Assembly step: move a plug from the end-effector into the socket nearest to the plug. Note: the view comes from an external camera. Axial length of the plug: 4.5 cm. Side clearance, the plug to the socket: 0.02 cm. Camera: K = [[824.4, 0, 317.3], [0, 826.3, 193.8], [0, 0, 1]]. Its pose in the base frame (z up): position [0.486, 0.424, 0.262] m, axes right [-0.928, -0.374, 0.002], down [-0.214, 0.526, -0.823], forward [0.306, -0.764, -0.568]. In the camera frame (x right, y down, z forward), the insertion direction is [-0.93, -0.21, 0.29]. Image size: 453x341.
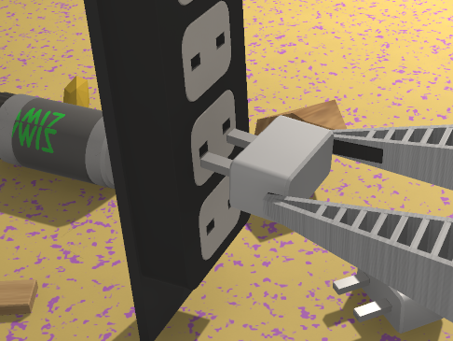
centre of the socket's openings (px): (215, 137)
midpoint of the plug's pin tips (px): (217, 146)
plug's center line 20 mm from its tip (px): (258, 160)
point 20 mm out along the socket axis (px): (256, 146)
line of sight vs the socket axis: 65 deg
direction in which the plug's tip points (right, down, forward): [-0.91, -0.30, 0.30]
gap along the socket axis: 5 mm
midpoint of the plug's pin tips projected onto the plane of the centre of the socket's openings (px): (207, 144)
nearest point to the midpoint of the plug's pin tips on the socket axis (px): (225, 139)
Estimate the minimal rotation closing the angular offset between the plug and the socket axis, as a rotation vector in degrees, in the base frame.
[0, 4, 4]
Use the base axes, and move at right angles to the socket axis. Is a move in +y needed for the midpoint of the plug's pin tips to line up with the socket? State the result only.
no
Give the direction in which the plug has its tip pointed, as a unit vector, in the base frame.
[1.00, -0.05, 0.07]
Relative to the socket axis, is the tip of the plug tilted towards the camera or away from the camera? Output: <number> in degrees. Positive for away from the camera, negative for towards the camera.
1
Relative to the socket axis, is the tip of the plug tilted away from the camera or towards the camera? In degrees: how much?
1 deg away
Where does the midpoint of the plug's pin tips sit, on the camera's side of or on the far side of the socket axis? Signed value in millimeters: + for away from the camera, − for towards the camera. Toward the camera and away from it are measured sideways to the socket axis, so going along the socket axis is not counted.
-7
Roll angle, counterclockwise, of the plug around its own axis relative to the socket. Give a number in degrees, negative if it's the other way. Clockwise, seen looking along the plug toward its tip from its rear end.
0
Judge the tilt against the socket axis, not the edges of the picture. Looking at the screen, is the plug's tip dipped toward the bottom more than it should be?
No
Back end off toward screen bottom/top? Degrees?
Toward screen bottom, 5°
